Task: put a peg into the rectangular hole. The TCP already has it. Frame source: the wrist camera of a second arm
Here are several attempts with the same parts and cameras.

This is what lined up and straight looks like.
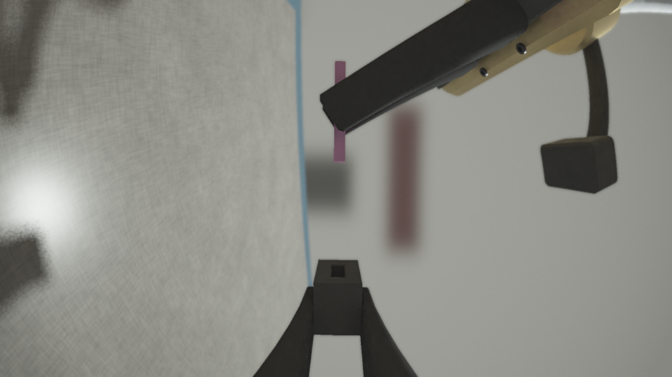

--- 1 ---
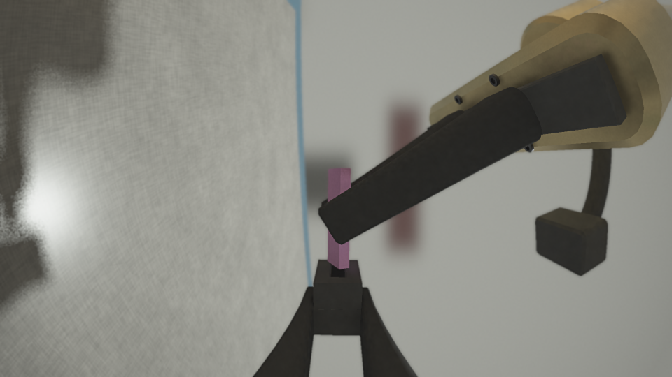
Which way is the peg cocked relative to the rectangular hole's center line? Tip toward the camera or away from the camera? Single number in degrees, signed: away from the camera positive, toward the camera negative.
-3

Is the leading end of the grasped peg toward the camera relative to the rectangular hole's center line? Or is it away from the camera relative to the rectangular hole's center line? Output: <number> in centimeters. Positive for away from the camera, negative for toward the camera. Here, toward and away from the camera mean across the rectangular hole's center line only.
-0.01

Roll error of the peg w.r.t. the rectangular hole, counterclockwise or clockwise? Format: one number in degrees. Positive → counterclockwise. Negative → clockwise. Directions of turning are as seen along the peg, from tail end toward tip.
25

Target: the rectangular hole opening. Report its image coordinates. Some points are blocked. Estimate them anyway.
(338, 270)

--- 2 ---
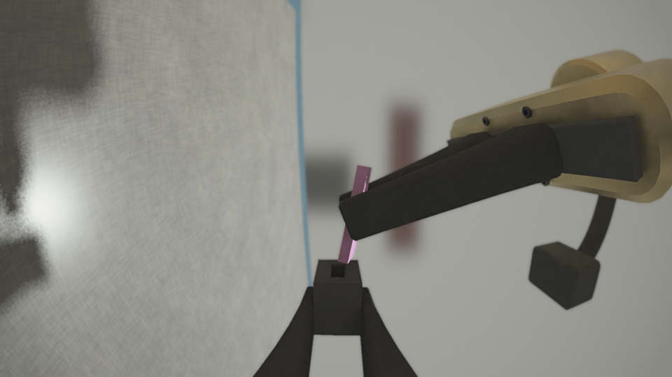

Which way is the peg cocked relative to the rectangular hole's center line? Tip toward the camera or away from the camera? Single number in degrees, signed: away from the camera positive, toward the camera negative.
2

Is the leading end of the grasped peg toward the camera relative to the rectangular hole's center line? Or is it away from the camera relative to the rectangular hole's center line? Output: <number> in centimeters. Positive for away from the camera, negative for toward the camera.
0.33

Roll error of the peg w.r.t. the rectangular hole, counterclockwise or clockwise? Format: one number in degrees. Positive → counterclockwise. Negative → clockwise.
-14

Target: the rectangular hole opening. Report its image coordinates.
(338, 270)

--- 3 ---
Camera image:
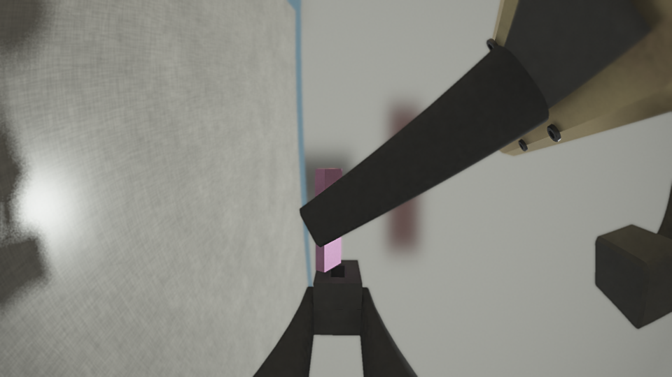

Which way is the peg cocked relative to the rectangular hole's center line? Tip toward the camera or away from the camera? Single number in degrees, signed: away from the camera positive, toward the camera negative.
1

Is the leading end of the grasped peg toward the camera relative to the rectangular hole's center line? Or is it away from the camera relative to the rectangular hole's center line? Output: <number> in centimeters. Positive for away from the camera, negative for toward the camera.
-0.22

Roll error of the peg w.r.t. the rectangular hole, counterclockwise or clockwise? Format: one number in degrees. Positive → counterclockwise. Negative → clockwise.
-31

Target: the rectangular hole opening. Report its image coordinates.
(338, 270)

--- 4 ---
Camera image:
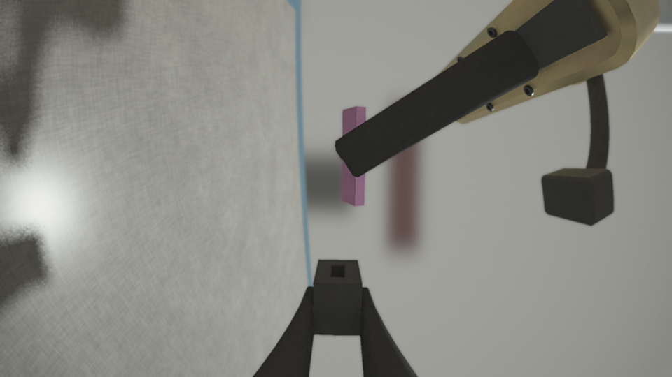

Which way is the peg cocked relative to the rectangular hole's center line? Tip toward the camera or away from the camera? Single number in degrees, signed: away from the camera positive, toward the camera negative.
4

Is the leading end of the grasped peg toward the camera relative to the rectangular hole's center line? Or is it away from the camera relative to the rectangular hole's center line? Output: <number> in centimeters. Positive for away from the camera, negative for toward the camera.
0.62

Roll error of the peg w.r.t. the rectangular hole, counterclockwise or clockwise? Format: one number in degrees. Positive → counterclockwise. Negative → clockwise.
26

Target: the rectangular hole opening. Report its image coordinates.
(338, 270)

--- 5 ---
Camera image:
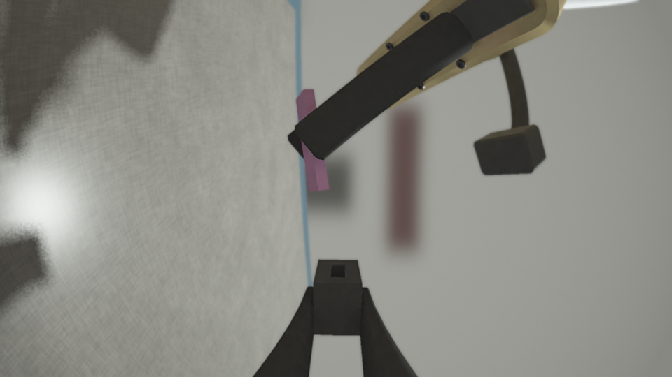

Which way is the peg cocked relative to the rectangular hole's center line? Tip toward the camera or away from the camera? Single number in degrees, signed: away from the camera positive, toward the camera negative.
-3

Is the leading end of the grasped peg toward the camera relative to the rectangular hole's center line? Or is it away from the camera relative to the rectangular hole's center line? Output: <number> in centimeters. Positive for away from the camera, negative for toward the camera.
0.00

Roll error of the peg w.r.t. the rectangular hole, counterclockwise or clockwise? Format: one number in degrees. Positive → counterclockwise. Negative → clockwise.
24

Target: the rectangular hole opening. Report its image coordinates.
(338, 270)

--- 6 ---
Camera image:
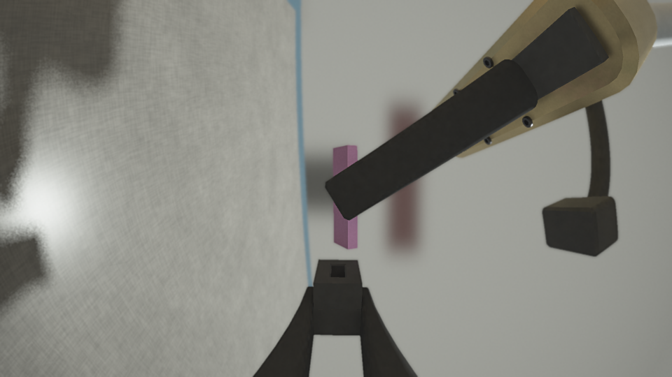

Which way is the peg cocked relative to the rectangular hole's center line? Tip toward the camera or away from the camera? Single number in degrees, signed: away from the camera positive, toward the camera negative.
-2

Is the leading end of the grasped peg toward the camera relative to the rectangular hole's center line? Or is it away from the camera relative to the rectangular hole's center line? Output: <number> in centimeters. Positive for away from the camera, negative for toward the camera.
-0.09

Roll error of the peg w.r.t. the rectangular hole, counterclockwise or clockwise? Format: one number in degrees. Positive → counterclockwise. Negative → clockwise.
28

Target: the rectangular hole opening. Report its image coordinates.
(338, 270)

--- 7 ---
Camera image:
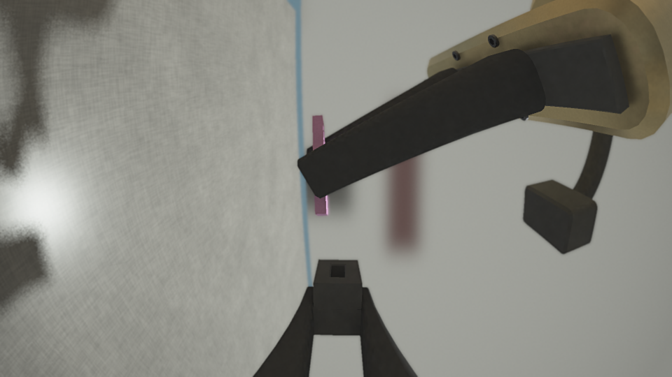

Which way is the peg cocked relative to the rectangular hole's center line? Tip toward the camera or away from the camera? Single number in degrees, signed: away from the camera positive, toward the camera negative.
-14

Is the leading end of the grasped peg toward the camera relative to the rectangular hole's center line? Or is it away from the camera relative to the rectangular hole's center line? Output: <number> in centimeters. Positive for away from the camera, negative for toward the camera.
-0.18

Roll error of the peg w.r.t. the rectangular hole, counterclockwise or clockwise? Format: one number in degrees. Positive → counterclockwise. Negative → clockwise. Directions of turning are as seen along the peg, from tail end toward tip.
0

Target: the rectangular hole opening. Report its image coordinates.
(338, 270)
